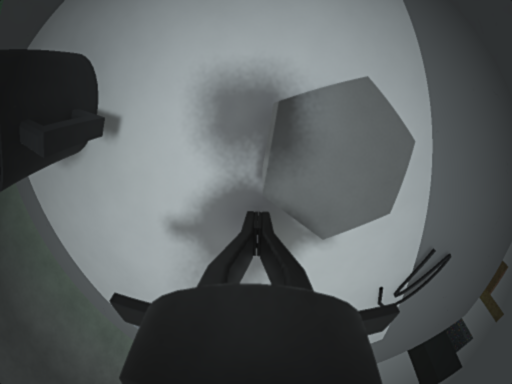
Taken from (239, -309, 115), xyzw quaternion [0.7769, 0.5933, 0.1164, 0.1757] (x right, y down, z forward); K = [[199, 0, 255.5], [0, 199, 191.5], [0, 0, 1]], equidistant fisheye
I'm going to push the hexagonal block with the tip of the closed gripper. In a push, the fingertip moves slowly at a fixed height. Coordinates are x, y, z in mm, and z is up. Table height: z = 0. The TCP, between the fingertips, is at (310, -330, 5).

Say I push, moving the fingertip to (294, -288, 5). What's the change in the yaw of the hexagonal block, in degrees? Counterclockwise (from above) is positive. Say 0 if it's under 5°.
24

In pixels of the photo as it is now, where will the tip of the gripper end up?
(316, 190)

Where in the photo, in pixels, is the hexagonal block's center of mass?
(334, 155)

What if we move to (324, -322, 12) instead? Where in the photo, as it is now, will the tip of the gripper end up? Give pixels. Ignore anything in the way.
(274, 245)

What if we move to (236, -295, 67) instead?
(315, 85)
